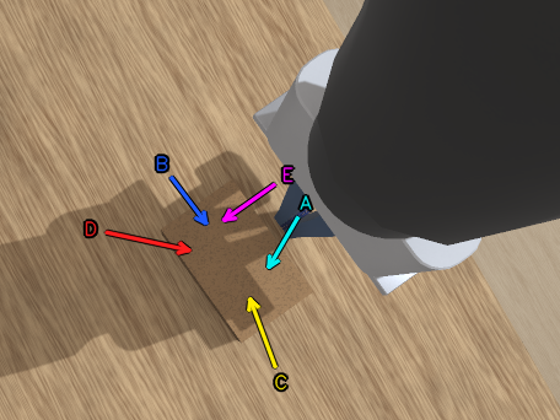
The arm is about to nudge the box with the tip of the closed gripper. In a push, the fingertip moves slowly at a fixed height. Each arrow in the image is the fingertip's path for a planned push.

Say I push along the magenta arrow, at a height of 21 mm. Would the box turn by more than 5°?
Yes
